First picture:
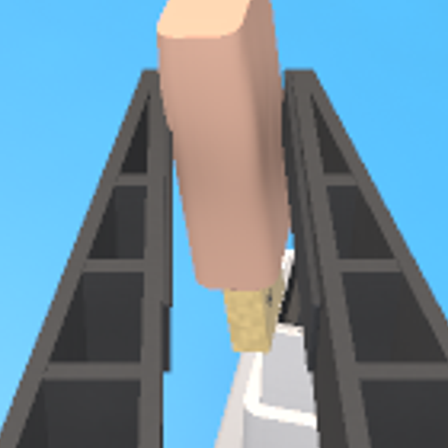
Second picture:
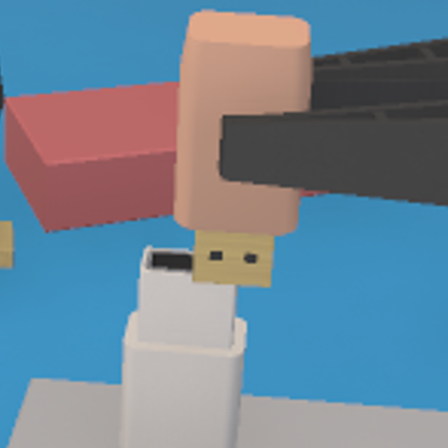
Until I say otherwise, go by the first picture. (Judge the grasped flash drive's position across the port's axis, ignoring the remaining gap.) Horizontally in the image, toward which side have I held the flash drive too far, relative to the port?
The left.
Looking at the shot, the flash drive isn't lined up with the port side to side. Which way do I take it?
Right
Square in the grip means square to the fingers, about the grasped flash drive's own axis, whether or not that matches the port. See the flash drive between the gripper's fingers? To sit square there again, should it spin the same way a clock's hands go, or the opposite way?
It should spin the opposite way to a clock's hands, by 13°.
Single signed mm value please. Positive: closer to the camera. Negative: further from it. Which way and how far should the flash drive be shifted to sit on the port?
-6
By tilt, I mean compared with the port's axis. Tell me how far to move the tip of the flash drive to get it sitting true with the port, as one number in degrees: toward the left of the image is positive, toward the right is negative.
9°
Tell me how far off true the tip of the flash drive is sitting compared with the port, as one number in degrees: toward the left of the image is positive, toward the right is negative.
-9°
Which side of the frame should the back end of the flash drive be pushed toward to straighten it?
Right
